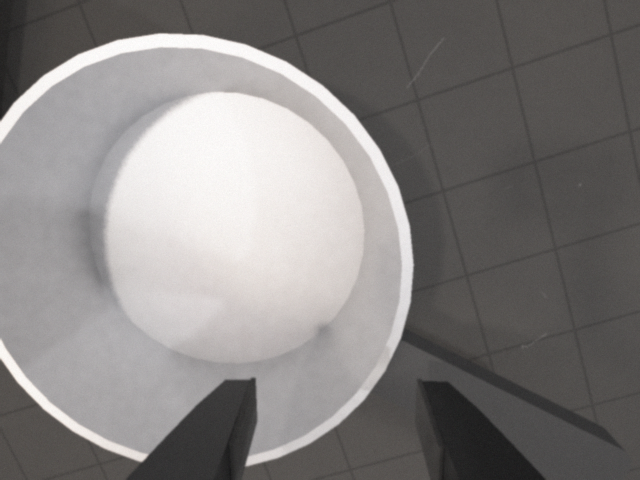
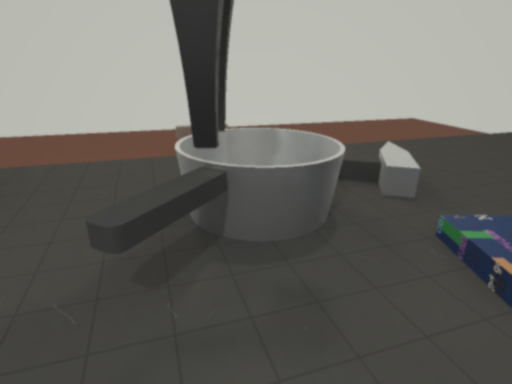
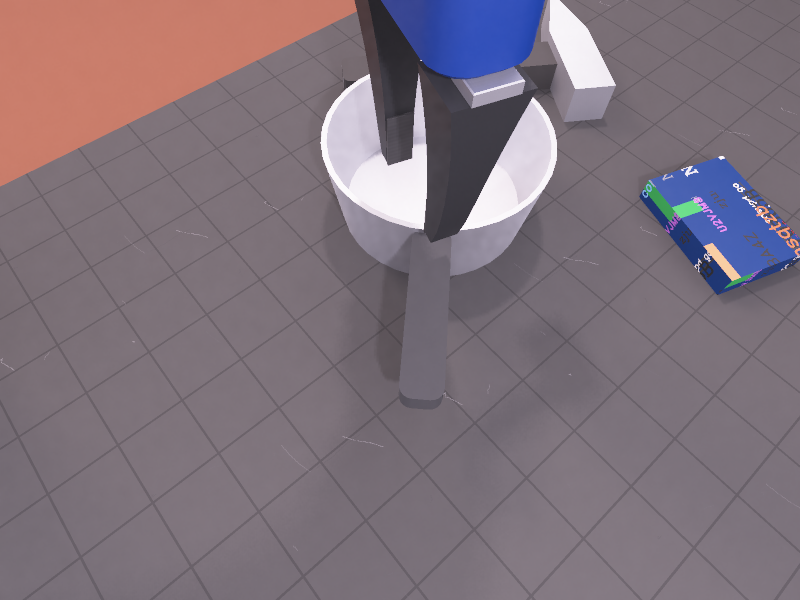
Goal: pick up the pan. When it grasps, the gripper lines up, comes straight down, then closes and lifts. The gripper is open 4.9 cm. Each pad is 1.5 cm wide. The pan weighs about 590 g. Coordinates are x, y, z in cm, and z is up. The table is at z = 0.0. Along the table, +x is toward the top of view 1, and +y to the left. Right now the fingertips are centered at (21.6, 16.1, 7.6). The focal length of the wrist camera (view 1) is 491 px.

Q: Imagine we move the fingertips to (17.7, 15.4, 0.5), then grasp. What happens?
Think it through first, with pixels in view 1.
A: Open fingertips: (297, 394) and (402, 395)
Their height above the table: 0.5 cm
Way in: a finger hits the pan at (264, 459).
Answer: A finger hits the pan on the way in.

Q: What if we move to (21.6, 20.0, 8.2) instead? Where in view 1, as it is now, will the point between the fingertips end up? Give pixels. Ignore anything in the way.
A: (204, 408)

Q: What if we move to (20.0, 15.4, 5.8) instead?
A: (353, 413)
